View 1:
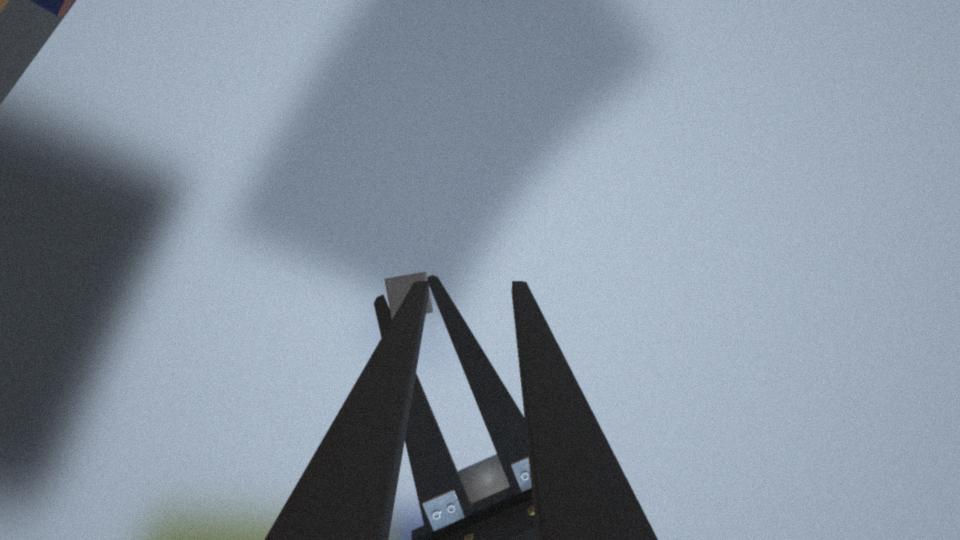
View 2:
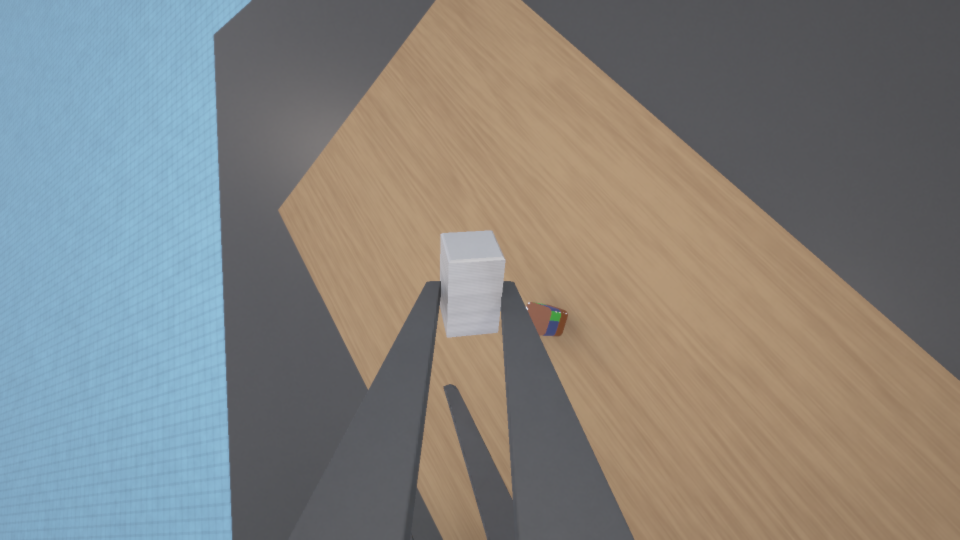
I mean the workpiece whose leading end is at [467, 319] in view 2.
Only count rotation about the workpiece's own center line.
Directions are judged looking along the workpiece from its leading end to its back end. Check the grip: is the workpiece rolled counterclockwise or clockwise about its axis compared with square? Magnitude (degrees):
clockwise, 12°
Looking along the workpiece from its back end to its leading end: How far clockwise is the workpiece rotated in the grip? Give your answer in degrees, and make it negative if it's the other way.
-12
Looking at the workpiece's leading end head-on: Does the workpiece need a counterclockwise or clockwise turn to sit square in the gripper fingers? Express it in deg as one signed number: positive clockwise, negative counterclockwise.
-12
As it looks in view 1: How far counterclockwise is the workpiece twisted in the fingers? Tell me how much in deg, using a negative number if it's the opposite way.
-12
